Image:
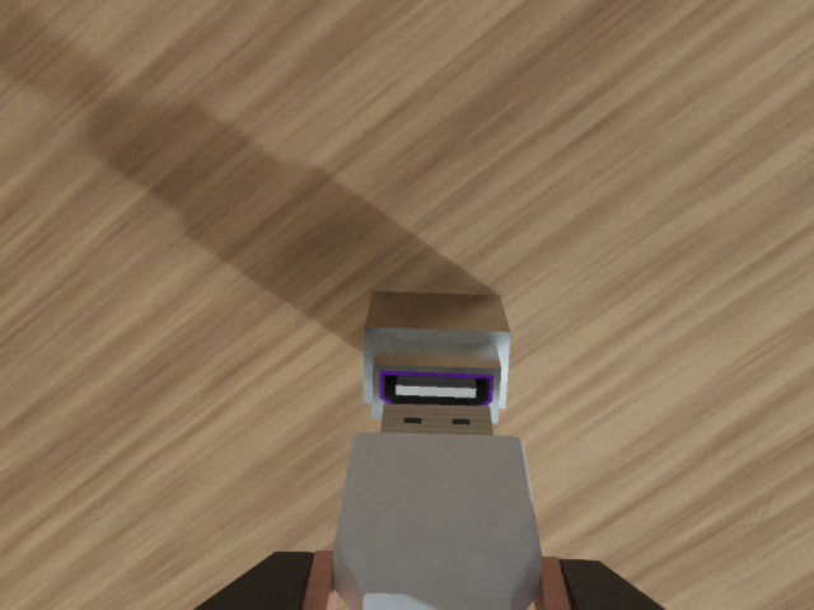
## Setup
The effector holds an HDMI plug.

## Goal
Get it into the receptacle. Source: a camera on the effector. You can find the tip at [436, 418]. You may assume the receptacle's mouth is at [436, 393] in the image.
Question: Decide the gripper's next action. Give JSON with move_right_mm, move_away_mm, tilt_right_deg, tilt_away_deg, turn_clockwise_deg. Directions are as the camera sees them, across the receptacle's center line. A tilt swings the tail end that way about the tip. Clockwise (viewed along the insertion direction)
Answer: {"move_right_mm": 0.0, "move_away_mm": -0.8, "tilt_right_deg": 0, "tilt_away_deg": -7, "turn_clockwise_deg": 1}
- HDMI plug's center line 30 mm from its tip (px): [436, 576]
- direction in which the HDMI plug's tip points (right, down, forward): [0.03, -0.40, 0.91]
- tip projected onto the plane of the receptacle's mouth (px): [436, 399]
